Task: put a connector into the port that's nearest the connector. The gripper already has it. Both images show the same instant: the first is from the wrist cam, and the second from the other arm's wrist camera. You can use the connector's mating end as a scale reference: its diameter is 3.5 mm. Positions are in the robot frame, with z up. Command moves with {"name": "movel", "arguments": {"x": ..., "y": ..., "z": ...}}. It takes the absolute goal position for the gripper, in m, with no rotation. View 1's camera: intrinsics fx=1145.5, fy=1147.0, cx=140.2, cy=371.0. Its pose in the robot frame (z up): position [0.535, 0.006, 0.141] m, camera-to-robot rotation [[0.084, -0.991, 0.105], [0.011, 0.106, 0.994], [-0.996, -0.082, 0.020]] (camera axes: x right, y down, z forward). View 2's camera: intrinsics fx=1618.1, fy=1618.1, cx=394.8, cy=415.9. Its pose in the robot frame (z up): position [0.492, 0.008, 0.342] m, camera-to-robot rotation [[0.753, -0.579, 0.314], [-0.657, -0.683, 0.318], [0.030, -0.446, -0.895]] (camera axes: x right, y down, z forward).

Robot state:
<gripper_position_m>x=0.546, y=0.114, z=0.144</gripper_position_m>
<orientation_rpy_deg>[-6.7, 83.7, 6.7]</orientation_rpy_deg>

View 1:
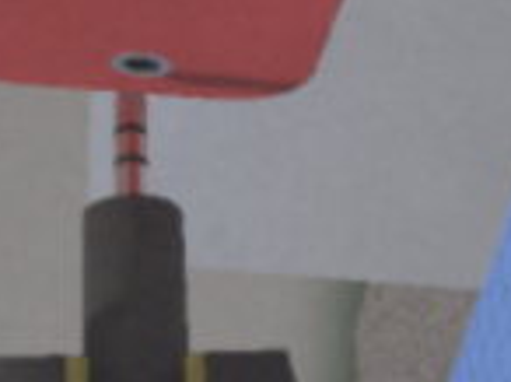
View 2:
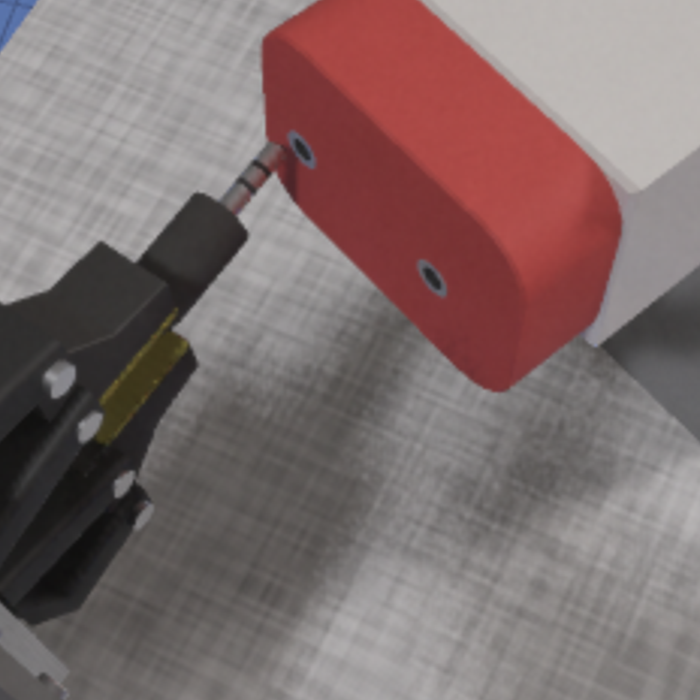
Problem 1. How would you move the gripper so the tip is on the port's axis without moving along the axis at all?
{"name": "movel", "arguments": {"x": 0.546, "y": 0.112, "z": 0.143}}
